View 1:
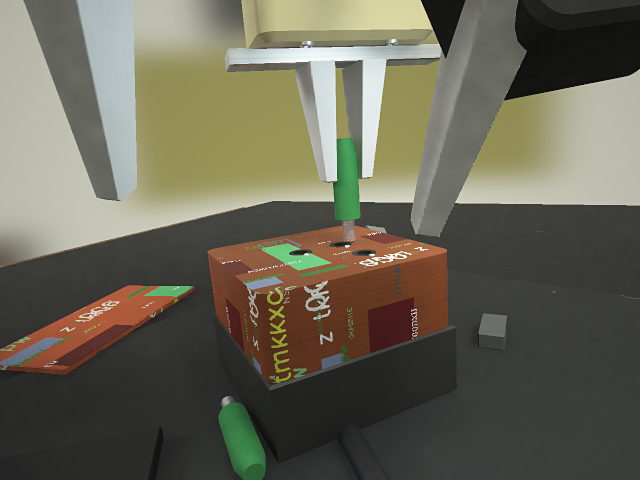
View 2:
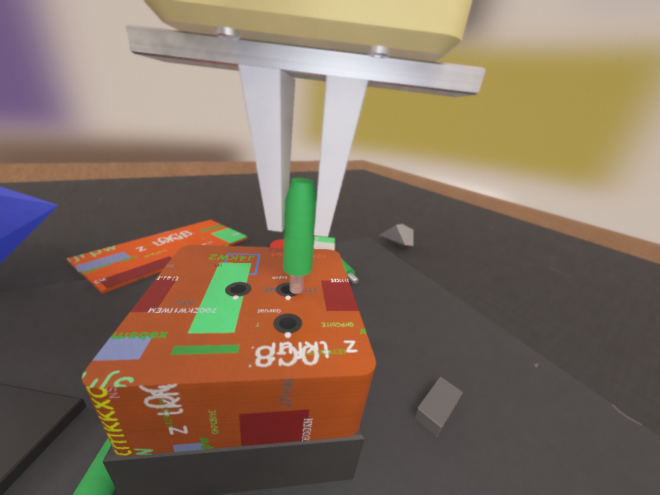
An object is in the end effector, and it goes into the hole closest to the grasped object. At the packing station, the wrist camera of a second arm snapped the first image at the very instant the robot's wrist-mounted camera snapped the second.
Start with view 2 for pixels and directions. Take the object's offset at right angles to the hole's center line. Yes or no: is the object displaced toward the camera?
Yes
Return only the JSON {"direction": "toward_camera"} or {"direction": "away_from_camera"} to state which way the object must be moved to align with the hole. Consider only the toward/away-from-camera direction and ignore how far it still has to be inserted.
{"direction": "away_from_camera"}
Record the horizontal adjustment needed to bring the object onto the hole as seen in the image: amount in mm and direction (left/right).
3.4 mm left
